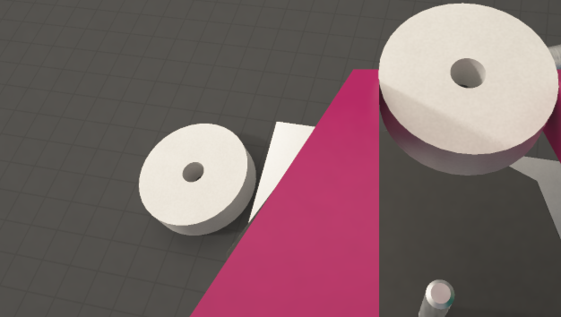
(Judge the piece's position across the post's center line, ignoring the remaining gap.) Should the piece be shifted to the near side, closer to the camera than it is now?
Yes
